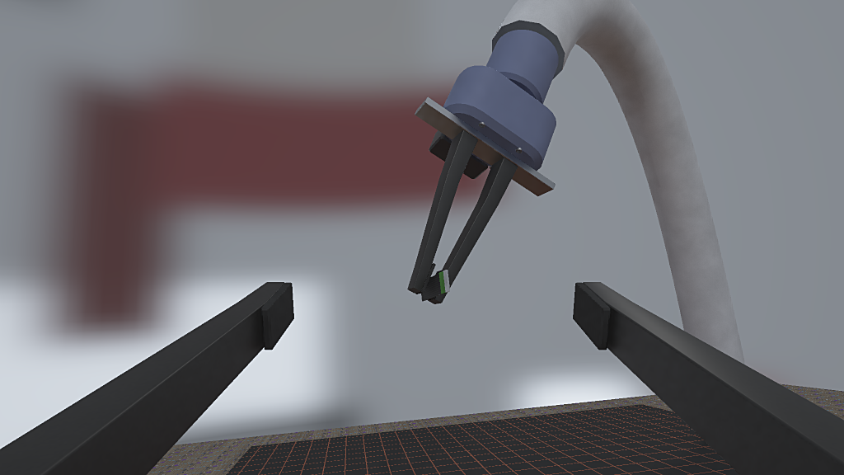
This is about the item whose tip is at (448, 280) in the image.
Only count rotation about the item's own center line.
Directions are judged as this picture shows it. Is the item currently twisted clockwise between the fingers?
No

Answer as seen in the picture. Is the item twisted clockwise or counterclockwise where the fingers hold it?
Counterclockwise
